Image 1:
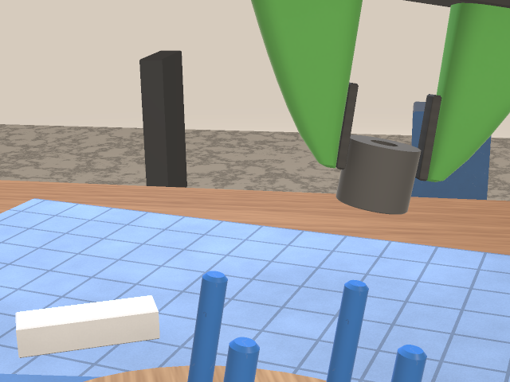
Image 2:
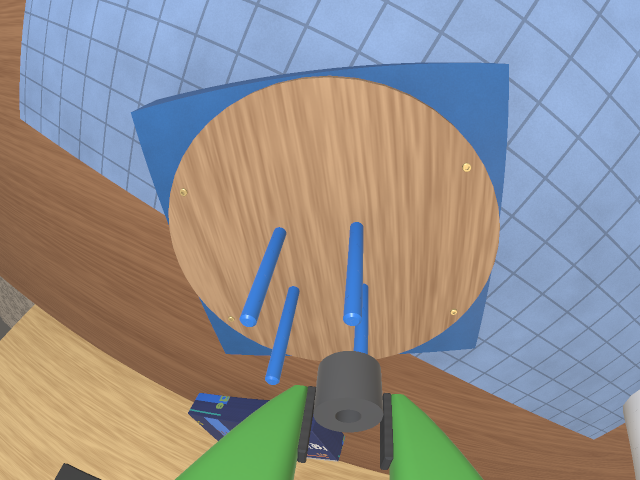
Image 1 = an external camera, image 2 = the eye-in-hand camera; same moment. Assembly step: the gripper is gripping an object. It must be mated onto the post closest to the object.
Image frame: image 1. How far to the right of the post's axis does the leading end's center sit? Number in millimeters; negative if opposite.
-0.3

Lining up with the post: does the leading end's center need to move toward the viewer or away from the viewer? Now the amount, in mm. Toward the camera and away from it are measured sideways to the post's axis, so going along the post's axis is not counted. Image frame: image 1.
Toward, 1.0 mm

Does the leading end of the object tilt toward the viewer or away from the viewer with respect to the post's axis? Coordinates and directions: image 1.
Toward

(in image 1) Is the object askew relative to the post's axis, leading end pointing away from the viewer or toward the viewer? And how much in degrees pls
Toward, 3 degrees

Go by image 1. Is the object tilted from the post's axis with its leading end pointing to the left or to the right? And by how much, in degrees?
Left, 1 degree
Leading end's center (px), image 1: [371, 204]
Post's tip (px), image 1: [357, 283]
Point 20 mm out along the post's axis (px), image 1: [370, 211]
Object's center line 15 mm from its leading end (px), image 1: [383, 148]
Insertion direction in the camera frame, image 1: [-0.15, 0.96, 0.25]
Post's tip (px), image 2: [352, 321]
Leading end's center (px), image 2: [349, 370]
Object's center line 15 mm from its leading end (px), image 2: [348, 412]
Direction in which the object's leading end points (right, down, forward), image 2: [0.07, -0.51, 0.86]
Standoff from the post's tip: 21.7 mm
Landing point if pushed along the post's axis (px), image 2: [352, 319]
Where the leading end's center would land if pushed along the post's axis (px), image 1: [356, 281]
